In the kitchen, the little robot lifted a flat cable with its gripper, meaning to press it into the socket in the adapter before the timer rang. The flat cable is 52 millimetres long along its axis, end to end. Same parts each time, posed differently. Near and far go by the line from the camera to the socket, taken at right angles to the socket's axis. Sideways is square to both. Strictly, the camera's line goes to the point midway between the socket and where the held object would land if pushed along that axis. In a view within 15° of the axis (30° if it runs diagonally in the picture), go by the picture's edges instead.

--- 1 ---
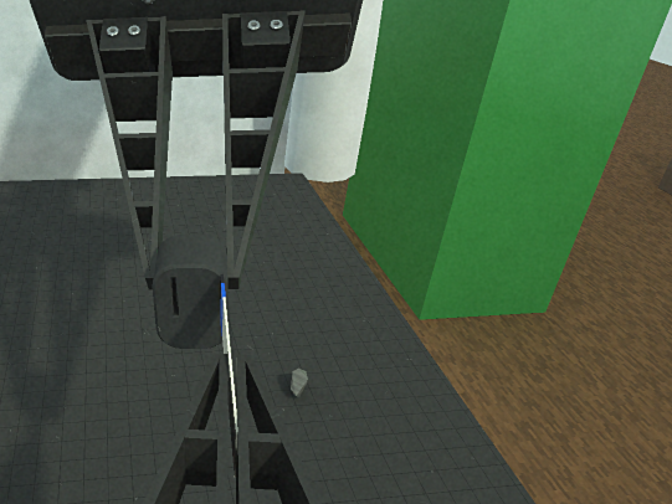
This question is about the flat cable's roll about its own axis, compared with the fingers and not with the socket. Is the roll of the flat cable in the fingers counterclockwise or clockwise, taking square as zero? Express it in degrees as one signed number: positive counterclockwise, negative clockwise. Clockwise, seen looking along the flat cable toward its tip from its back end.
0
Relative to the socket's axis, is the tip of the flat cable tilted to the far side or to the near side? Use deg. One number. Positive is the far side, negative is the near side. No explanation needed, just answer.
0
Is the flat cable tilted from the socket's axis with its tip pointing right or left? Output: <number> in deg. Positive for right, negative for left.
-3
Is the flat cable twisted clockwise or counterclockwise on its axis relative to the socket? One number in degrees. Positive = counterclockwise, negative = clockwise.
-2
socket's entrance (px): x=174, y=297
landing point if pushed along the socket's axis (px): x=221, y=291

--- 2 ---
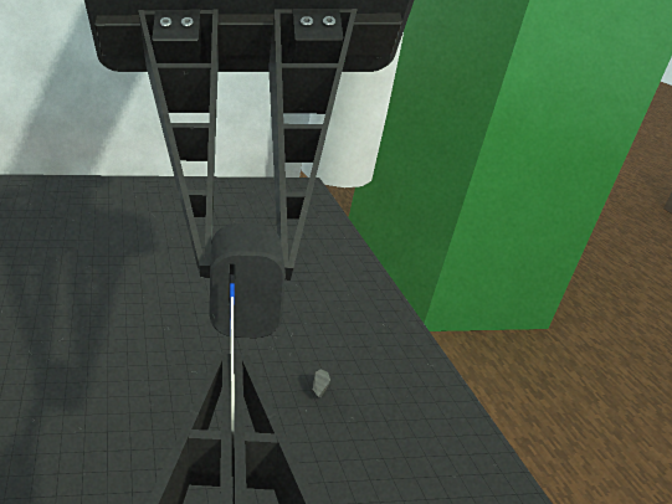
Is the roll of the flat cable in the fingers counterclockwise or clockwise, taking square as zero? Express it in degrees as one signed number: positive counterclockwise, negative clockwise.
0
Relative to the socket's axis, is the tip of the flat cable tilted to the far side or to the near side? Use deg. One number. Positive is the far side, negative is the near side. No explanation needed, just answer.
0
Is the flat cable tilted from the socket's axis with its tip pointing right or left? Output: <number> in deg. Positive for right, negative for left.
0
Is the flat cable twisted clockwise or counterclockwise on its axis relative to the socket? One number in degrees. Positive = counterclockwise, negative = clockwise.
0
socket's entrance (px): x=231, y=284
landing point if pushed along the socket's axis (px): x=231, y=284

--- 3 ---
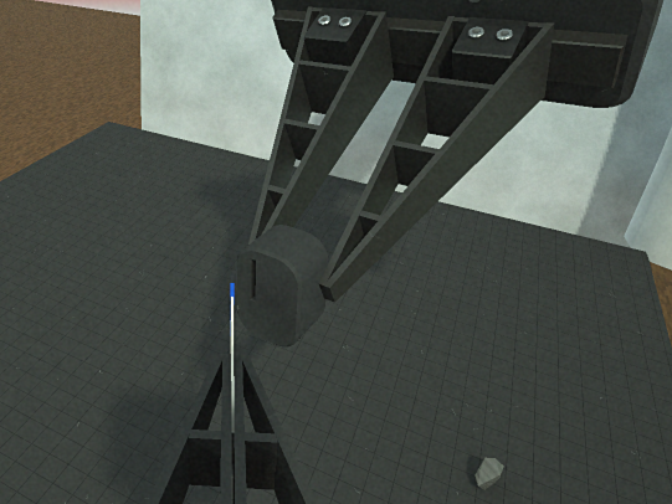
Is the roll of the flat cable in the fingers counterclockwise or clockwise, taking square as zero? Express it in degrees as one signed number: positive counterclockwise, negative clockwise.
0
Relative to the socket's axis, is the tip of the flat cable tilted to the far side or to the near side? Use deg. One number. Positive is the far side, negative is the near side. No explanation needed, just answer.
22
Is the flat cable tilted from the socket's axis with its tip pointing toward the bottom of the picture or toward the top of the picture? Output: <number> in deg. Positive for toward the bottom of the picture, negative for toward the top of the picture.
-28
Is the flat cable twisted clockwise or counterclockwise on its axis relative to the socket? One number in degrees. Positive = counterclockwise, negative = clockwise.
-2
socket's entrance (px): x=252, y=280
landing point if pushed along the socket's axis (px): x=247, y=280

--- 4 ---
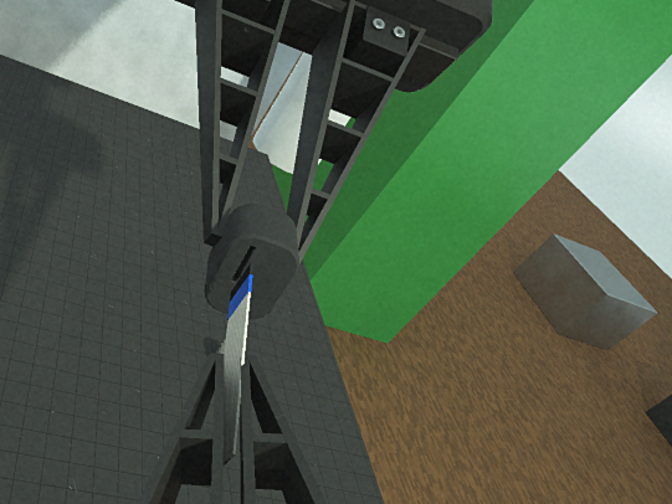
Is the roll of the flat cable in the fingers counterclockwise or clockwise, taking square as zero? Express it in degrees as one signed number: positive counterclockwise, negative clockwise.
-22
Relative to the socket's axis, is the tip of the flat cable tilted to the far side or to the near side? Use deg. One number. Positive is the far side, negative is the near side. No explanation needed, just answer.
-7
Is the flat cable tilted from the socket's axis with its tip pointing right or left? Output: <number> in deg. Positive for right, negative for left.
3
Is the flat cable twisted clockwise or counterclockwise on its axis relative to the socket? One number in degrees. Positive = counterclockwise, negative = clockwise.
-1
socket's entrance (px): x=242, y=264
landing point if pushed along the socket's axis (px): x=242, y=265

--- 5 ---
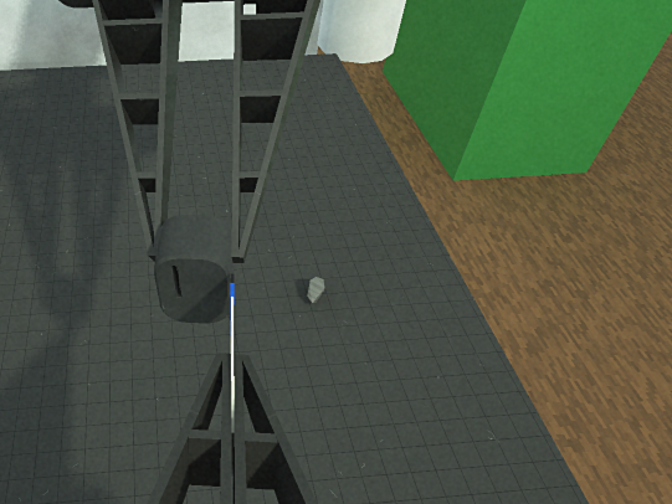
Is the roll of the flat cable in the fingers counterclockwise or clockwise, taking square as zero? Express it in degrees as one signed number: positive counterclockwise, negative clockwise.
0
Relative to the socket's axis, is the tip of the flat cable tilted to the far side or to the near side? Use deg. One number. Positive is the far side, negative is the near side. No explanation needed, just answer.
15
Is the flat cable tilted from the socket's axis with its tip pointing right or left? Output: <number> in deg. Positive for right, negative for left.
-1
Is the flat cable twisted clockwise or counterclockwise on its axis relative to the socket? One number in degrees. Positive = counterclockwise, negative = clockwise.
-3
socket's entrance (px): x=176, y=282
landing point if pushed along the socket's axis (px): x=232, y=288

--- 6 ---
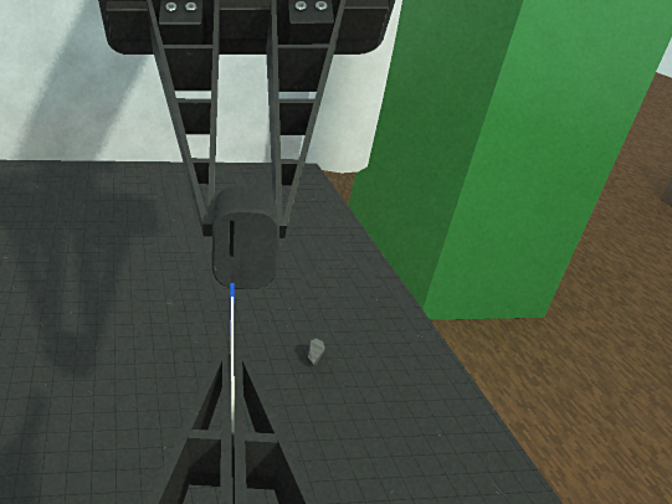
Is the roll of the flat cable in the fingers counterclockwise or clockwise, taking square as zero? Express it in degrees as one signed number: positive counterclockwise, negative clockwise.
0
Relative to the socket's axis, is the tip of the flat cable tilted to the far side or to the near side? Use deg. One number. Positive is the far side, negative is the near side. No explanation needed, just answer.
0
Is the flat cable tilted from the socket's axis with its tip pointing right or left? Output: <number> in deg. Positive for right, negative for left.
0
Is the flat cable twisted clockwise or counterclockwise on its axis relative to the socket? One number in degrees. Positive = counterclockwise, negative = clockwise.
0
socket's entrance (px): x=231, y=239
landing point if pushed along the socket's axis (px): x=231, y=239

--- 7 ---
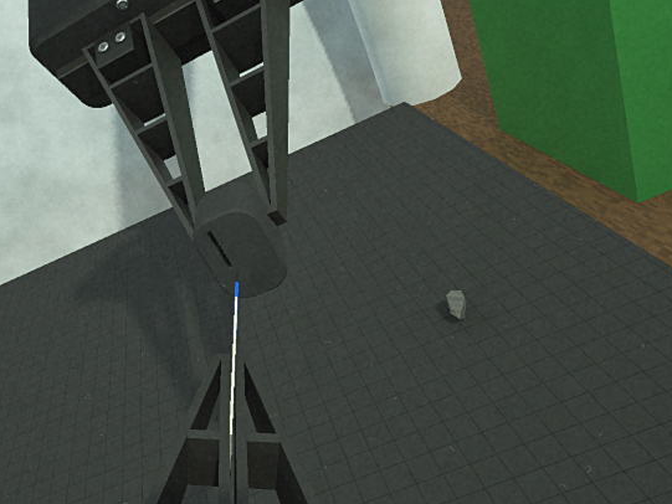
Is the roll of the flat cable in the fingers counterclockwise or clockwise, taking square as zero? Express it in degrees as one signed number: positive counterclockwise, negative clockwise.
0
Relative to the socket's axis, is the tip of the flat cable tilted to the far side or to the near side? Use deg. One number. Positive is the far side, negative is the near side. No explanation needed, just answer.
0
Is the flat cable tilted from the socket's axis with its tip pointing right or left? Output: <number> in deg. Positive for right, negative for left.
1
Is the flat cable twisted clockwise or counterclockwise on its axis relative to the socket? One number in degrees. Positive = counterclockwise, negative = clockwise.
-29
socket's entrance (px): x=219, y=250
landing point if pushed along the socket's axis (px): x=237, y=266

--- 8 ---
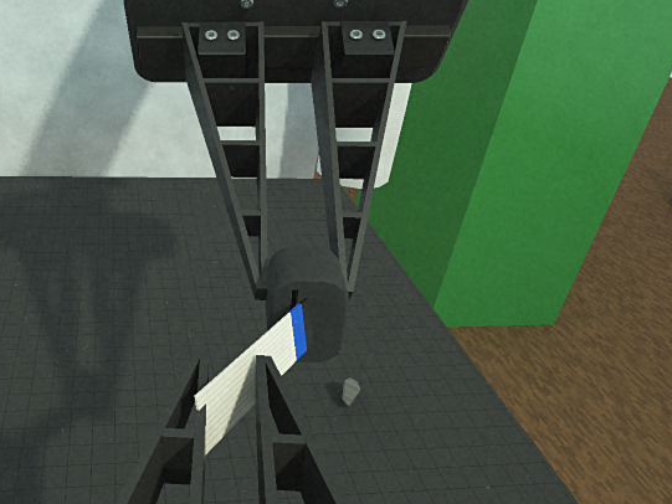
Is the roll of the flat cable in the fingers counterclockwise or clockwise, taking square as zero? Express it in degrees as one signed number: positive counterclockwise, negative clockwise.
10
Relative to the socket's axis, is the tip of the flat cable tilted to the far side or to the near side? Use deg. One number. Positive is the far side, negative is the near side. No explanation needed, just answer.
17
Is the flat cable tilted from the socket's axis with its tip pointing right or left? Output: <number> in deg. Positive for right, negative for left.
29
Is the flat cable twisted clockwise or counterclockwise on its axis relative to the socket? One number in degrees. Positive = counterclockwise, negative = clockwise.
13
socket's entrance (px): x=293, y=310
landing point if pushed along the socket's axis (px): x=307, y=309
